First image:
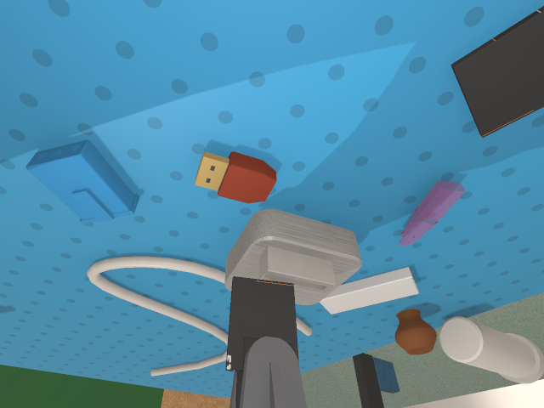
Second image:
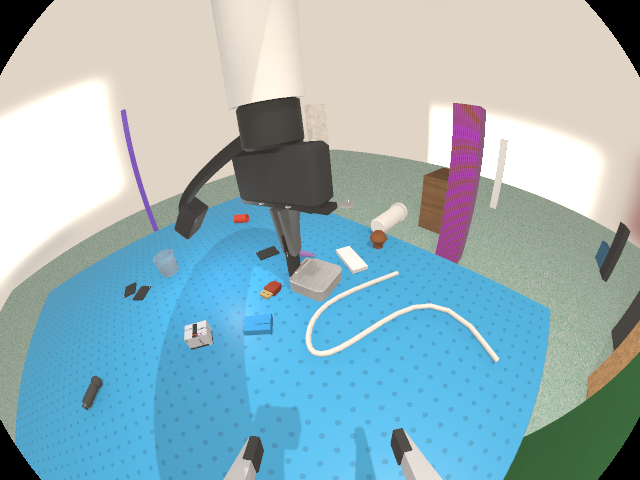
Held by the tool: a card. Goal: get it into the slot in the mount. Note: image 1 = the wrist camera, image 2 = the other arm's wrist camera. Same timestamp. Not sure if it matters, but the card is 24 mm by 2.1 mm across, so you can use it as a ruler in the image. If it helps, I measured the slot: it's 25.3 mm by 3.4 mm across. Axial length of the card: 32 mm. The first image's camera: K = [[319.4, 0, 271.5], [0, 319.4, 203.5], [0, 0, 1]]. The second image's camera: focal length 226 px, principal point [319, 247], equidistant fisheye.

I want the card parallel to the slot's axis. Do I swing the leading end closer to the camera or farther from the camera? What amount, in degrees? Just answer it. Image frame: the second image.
1° closer
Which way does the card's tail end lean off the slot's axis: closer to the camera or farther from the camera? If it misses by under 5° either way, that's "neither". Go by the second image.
neither
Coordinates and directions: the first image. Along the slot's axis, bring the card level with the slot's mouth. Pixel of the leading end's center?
[263, 277]
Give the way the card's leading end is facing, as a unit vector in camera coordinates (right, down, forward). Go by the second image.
[0.05, 0.83, 0.55]
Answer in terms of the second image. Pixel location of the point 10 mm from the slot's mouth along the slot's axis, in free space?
[301, 257]
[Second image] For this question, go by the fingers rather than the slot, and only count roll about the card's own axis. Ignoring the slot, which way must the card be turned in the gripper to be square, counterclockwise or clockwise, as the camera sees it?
It must be turned clockwise in the gripper.
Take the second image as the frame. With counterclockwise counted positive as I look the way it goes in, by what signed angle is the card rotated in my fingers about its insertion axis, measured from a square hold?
9°
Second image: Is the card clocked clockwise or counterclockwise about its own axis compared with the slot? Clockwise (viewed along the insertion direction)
Counterclockwise
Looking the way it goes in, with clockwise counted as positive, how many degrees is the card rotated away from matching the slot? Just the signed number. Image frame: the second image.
-9
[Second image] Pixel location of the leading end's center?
[295, 270]
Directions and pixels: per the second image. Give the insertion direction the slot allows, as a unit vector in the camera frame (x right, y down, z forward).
[0.08, 0.84, 0.54]
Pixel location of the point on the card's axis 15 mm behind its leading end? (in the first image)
[263, 319]
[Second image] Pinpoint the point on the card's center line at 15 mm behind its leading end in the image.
[293, 260]
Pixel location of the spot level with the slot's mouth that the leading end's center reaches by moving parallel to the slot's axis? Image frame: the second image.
[295, 271]
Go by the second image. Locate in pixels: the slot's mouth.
[302, 264]
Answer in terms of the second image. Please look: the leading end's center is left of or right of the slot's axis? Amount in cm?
0.93 cm left
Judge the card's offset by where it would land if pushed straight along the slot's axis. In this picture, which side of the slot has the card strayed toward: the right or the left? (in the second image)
It has strayed toward the left.
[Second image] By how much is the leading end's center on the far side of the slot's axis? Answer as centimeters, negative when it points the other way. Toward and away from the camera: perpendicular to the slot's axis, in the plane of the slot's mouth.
-1.16
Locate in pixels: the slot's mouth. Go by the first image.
[298, 282]
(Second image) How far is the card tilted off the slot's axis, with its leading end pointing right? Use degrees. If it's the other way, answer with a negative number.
-1
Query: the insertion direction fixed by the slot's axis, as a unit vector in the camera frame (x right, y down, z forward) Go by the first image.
[-0.03, -0.74, 0.67]
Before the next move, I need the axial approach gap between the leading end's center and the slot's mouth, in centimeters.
0.17
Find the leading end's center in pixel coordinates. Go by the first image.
[263, 280]
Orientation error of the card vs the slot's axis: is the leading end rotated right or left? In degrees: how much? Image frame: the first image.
1° right
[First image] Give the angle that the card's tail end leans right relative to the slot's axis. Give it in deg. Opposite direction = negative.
-1
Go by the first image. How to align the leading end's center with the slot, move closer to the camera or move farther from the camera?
Farther
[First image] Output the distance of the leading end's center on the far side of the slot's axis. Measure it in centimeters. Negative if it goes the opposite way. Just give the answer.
-0.59
